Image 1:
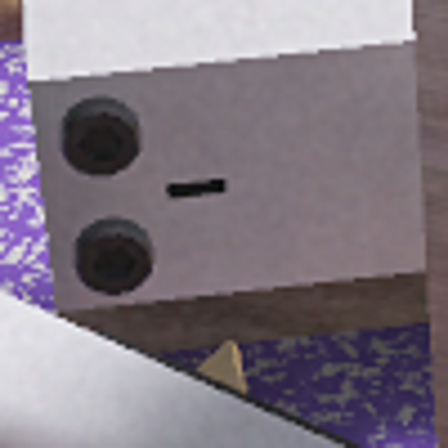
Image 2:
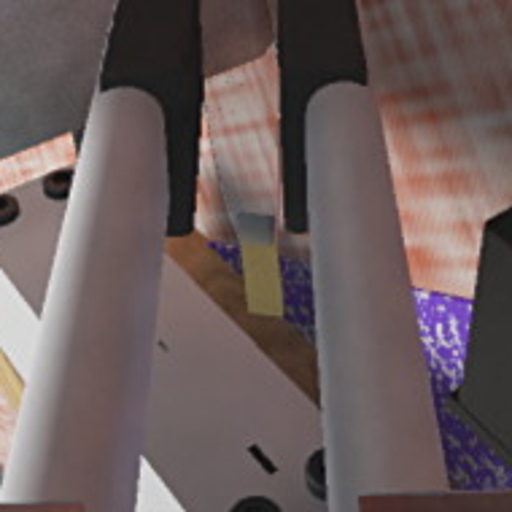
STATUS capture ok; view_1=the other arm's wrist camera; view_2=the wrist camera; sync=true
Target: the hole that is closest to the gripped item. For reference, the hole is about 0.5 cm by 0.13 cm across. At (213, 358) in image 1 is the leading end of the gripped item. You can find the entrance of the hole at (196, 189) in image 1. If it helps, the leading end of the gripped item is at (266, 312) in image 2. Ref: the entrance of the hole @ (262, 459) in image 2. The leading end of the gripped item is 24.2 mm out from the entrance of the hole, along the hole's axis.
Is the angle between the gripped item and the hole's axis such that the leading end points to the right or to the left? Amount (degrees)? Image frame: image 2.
right, 4°
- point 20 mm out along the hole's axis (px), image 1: (214, 318)
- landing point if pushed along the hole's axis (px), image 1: (191, 199)
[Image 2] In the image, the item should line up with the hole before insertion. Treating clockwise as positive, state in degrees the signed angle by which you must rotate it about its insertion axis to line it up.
+38°
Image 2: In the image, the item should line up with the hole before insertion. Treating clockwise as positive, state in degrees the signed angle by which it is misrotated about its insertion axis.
-38°
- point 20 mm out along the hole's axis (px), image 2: (258, 340)
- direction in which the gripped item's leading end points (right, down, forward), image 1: [-0.13, -0.41, 0.90]
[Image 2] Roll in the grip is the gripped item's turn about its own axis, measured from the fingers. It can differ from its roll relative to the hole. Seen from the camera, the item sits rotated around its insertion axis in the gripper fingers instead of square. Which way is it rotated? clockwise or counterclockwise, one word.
clockwise
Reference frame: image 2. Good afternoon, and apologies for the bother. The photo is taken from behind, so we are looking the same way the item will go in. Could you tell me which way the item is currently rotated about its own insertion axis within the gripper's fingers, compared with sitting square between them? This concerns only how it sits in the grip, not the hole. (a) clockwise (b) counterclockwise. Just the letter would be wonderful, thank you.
a
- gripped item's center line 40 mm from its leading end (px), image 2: (234, 20)
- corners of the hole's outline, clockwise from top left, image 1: (166, 185), (225, 179), (226, 192), (168, 198)
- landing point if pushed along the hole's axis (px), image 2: (270, 458)
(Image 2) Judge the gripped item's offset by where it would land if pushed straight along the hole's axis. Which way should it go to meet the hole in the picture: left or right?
Left
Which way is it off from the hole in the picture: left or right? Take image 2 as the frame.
Right
